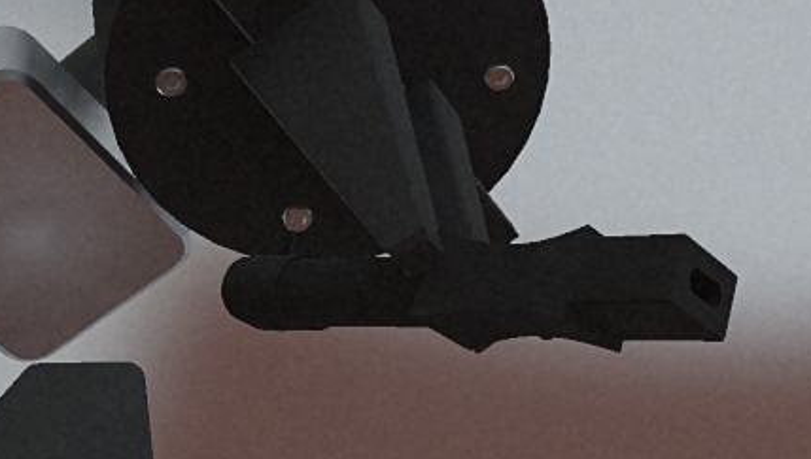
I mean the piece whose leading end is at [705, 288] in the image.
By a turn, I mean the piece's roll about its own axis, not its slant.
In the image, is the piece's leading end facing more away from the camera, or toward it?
toward
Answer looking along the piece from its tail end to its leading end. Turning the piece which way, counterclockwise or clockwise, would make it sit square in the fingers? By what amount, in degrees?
counterclockwise, 16°
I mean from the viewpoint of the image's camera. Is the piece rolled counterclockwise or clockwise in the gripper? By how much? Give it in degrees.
counterclockwise, 16°
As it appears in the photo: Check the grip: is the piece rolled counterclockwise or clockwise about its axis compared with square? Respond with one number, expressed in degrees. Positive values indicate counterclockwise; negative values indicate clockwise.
16
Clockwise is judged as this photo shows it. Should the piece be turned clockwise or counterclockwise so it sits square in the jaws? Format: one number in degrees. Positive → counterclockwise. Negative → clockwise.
-16
